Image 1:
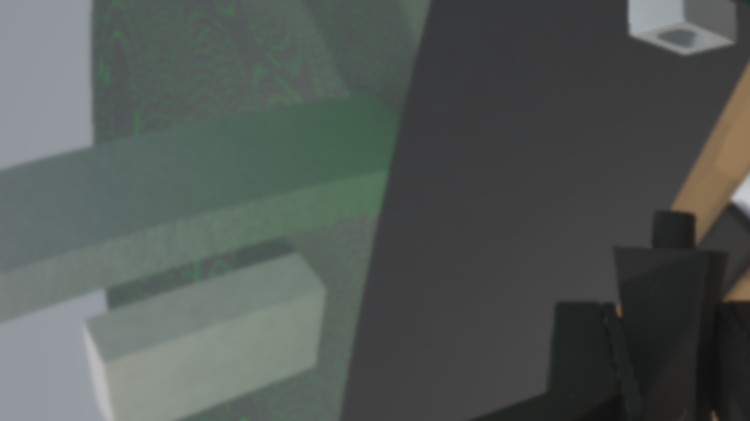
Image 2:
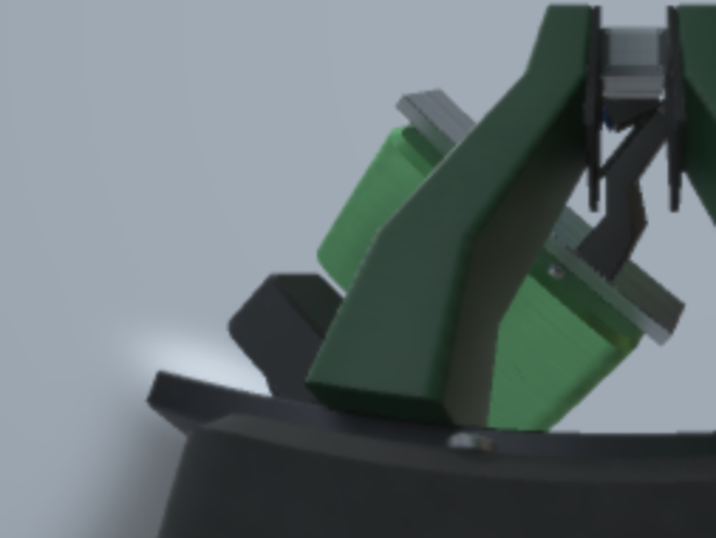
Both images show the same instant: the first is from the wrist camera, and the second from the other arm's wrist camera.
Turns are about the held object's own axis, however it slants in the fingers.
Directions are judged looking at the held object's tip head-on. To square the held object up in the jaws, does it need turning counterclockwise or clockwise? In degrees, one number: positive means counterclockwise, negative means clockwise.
25
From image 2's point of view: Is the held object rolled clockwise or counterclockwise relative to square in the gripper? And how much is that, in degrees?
clockwise, 25°
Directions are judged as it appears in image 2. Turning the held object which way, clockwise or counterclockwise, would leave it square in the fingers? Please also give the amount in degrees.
counterclockwise, 25°
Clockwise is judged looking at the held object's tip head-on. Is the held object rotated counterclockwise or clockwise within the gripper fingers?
clockwise
